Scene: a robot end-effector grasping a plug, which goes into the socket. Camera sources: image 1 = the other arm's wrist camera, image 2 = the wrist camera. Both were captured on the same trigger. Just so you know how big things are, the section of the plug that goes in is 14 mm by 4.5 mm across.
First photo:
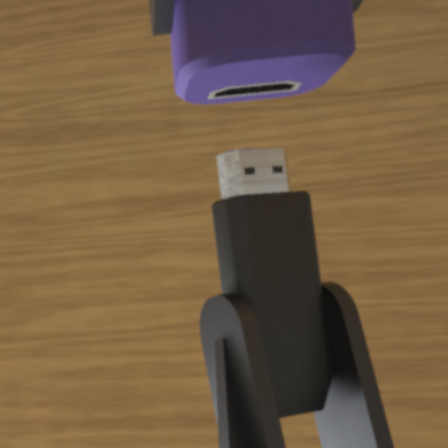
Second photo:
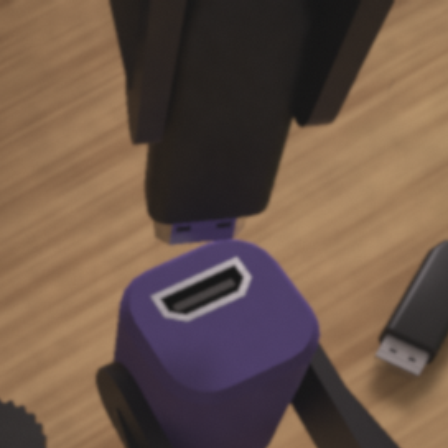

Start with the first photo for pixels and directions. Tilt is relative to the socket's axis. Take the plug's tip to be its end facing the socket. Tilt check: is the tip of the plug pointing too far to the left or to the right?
left
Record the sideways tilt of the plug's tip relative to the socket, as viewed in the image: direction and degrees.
Left, 2°
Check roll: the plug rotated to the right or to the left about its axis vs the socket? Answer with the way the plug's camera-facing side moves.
right
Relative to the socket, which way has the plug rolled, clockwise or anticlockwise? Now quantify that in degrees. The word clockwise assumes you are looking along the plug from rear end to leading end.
clockwise, 23°
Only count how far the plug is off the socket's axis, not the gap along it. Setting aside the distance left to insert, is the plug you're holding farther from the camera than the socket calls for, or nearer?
Farther
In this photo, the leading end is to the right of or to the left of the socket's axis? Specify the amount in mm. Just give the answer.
left, 1 mm
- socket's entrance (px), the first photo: (254, 89)
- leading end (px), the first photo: (254, 150)
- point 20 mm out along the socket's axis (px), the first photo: (263, 196)
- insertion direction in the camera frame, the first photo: [-0.07, -1.00, 0.04]
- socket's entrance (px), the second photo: (204, 292)
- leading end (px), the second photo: (198, 231)
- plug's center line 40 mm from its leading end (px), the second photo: (235, 31)
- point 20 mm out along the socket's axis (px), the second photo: (224, 216)
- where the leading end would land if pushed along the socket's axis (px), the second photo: (190, 270)
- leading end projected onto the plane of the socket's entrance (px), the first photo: (249, 96)
